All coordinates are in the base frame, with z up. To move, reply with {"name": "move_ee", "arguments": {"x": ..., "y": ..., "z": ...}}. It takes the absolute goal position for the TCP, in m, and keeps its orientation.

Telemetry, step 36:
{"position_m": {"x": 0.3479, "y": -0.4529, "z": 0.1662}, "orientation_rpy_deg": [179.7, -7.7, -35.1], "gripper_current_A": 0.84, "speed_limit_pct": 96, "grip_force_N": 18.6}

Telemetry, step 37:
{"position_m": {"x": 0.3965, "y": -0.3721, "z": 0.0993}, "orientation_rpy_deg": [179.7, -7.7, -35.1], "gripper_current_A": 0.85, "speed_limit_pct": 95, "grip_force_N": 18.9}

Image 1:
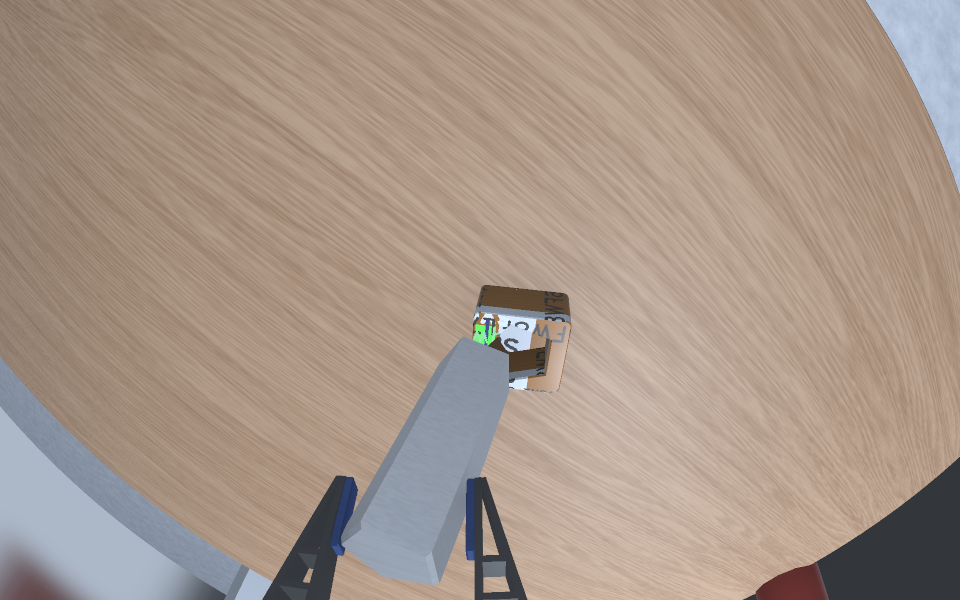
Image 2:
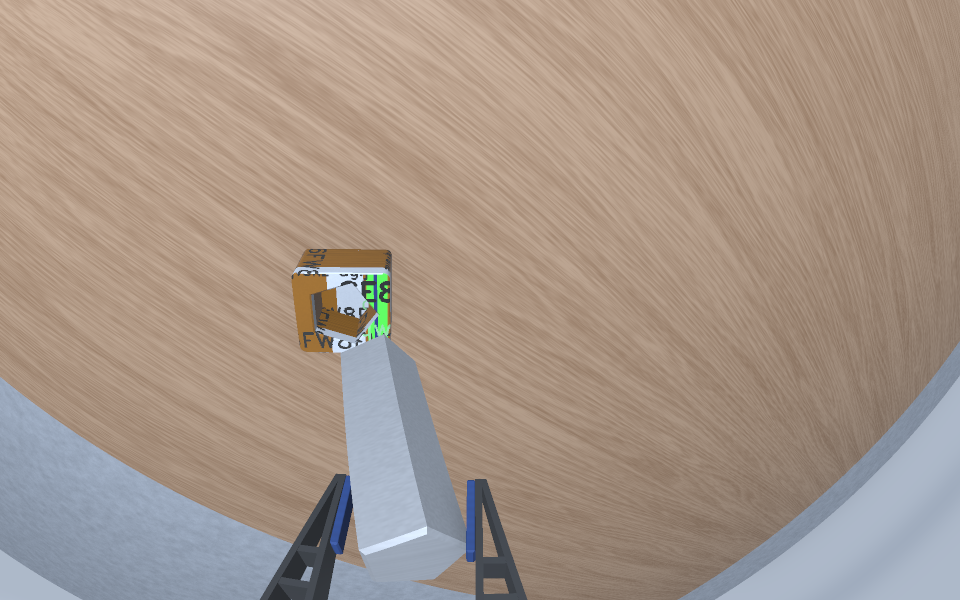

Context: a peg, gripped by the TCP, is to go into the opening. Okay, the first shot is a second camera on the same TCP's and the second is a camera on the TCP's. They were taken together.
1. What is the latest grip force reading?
18.9 N
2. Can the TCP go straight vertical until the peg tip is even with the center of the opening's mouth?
{"name": "move_ee", "arguments": {"x": 0.3965, "y": -0.3721, "z": 0.0779}}
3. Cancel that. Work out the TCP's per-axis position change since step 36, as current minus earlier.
{"x": 0.0486, "y": 0.0808, "z": -0.0669}
